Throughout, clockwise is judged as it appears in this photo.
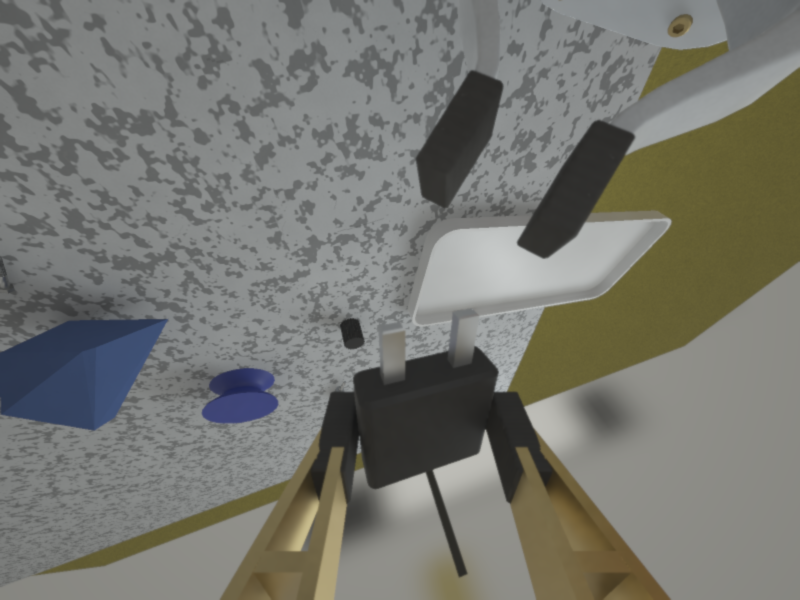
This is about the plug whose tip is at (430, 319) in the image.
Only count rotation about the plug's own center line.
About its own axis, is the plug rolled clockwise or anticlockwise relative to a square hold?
anticlockwise
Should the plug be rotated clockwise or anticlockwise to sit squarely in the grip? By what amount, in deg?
18° clockwise
